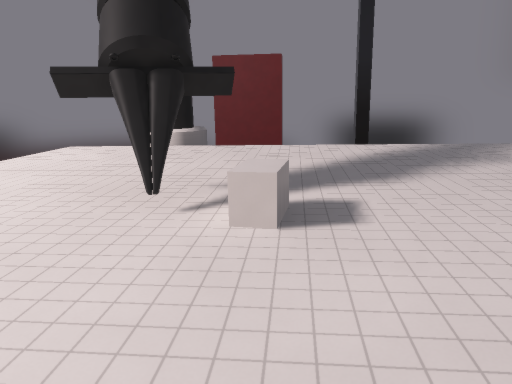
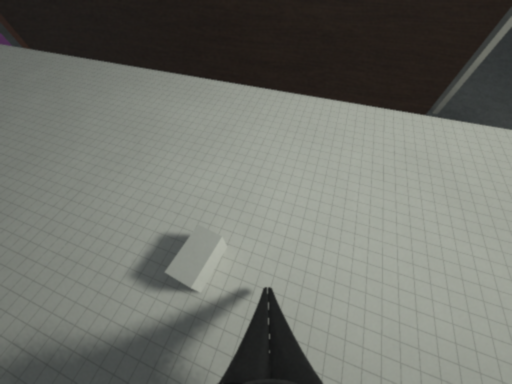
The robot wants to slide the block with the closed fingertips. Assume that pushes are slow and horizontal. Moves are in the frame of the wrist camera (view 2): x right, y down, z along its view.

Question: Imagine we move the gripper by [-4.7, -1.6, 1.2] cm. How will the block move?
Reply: It slides along with almost no turn.
